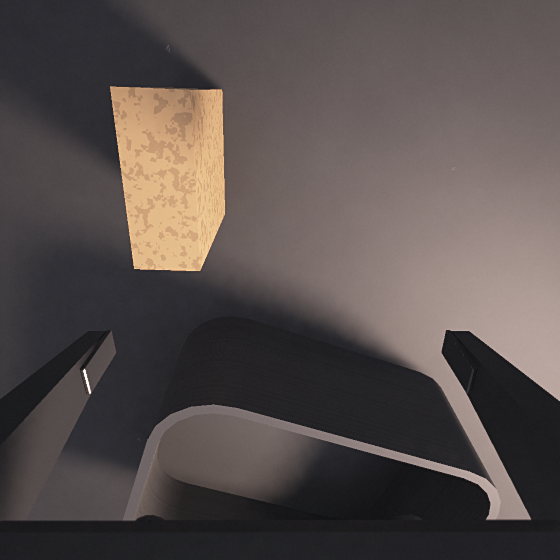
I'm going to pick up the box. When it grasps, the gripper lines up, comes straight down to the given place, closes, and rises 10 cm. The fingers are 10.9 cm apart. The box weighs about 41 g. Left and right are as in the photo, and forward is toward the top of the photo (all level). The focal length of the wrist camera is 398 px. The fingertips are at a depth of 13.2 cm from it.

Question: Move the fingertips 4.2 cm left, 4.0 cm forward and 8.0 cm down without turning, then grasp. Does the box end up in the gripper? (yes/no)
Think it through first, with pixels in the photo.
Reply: Open fingertips: (72, 173) and (304, 173)
Their height above the table: 4.9 cm
Way in: clear.
The fingers overlap it by 3.7 cm from their tips.
Width at the pads: 2.7 cm
Once gripped, the pads press on it head-on.
Weight: about 41 g
Center of mass: (183, 168), 0.2 cm horizontally from the middle of where it's gripped
The pads can hold that.
Answer: yes

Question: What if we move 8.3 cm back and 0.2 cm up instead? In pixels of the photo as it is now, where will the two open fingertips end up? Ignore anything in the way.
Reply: (148, 511) and (409, 511)

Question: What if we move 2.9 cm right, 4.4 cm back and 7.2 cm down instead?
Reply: (232, 333) and (433, 333)

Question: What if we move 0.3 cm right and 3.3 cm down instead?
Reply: (151, 294) and (419, 294)

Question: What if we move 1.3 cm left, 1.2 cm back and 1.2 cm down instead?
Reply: (98, 349) and (390, 349)

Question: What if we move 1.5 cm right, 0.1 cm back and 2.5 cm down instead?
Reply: (176, 306) and (456, 306)

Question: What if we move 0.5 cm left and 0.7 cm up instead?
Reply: (90, 353) and (435, 353)

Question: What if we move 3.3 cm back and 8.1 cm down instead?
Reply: (180, 307) and (377, 307)
